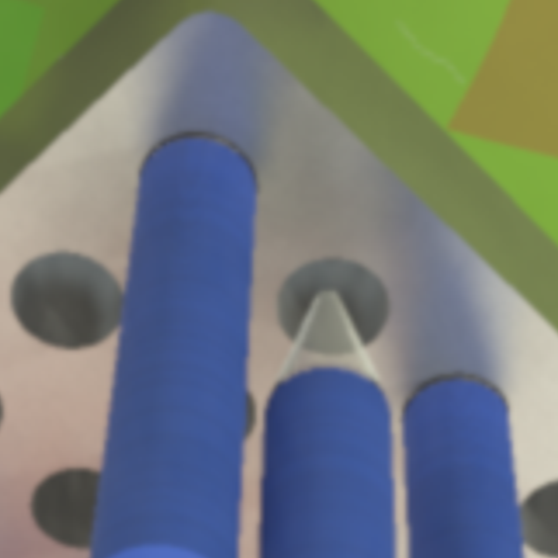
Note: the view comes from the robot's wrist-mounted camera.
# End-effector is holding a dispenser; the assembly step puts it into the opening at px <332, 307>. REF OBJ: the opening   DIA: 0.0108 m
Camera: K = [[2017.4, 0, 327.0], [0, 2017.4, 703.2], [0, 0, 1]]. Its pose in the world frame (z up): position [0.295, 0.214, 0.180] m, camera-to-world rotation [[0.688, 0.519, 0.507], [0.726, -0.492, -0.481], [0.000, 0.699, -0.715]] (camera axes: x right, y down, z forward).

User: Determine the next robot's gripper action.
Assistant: Move the dispenser 6.9 mm away from the camera. Then guide it straight in.
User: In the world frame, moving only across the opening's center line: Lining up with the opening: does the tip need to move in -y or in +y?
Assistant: -y
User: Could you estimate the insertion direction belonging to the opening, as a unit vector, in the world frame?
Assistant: [0.00, 0.00, -1.00]
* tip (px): (327, 300)
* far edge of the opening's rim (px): (332, 355)
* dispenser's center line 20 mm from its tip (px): (327, 437)
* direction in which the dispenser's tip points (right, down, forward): [0.00, -0.70, 0.72]
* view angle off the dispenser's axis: 33 degrees
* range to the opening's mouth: 19.3 cm
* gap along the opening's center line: 9.3 mm
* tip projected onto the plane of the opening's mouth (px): (327, 243)
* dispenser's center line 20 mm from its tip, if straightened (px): (327, 437)
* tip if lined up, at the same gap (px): (332, 365)
